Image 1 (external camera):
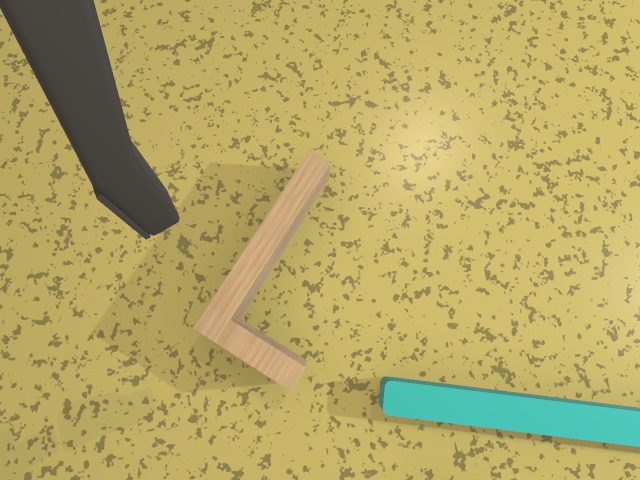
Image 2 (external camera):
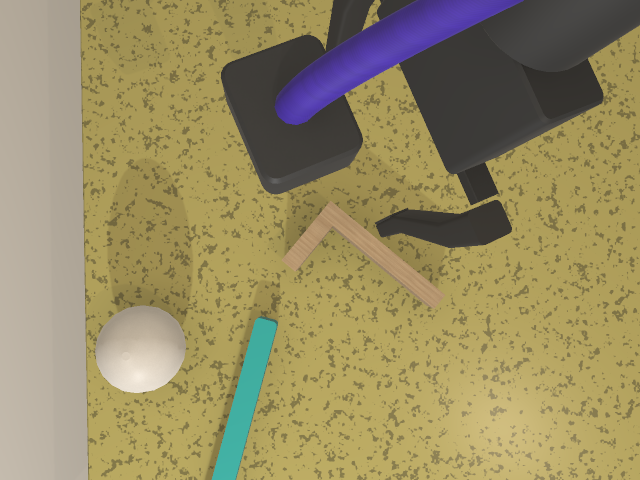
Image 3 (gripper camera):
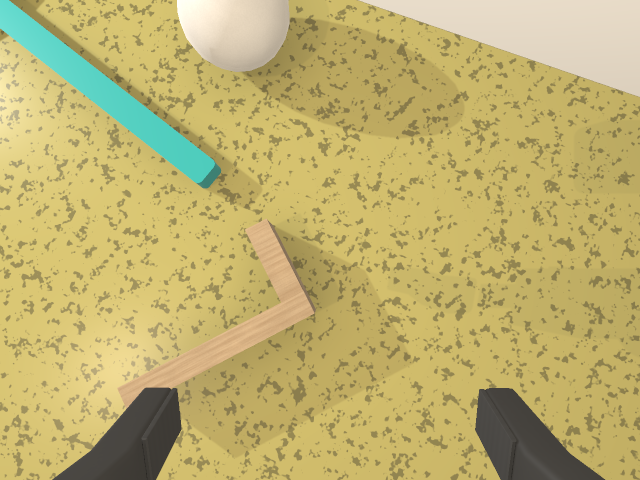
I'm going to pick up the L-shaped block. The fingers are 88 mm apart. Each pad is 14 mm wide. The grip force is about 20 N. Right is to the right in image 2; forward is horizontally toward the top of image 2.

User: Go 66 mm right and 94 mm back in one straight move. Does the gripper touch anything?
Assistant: No
